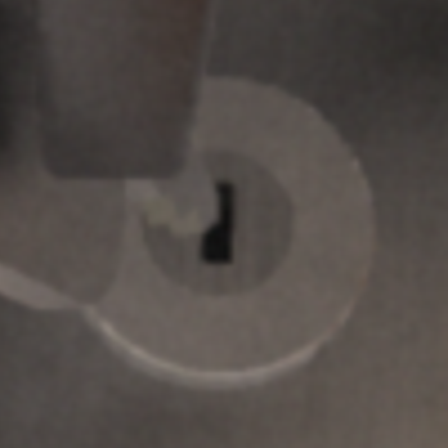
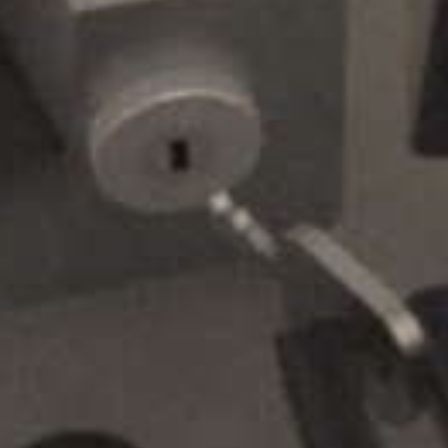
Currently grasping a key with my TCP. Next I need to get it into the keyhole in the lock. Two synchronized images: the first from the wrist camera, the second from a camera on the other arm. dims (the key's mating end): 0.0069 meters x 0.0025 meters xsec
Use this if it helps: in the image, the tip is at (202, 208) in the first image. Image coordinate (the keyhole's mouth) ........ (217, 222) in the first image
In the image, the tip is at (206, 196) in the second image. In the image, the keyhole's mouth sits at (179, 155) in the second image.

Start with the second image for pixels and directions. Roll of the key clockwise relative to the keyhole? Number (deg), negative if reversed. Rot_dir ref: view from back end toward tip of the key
-4
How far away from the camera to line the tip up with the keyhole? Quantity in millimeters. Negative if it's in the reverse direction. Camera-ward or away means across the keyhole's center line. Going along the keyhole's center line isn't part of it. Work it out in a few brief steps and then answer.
The second image: tip at (206, 196), keyhole at (179, 155)
The first image: tip at (202, 208), keyhole at (217, 222)
Let g be the gap along the axis, d the offset away from the second image's camera, and s the offset to the right in the second image
s ≈ 2.0 mm
In the second image it looks 6.9 mm out along the axis: 0.74 g + 0.67 d = 6.9
In the first image it looks 0.8 mm out along the axis: 0.26 g + 0.91 d - 0.31 s = 0.8
Solving: g = 10.7 mm, d = -1.5 mm
Answer: 1.5
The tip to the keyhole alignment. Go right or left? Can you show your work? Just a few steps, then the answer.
Tip at (206, 196), keyhole at (179, 155)
Gap along the axis ≈ 10.7 mm
Pushed straight in, it lands at (190, 144)
Its miss has a component of 13.4 px right
Scale that way ≈ 6.56 px/mm
Offset = 13.4 / 6.56 = 2.0 mm
Answer: left
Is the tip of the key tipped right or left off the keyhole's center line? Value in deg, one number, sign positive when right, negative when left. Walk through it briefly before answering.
Tip at (206, 196)
30 mm back along its center line: (341, 318)
If it were straight, that would be at (255, 356)
The difference has a component of 93.7 px right
At about 7.28 px/mm, that's 93.7 / 7.28 = 12.9 mm
Its back end leans asin(12.9 / 30) = 25° that way, so its tip points left
Answer: -25
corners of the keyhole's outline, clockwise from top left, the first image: (203, 180), (236, 182), (232, 264), (199, 262)
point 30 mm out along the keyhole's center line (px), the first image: (245, 113)
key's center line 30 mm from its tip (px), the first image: (31, 95)
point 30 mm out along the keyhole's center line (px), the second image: (225, 307)
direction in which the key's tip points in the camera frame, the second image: [-0.65, -0.55, 0.53]
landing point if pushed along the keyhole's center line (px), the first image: (195, 242)
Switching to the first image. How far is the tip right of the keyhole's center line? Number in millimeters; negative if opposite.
-1.9
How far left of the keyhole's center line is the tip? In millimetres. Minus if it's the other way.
1.9
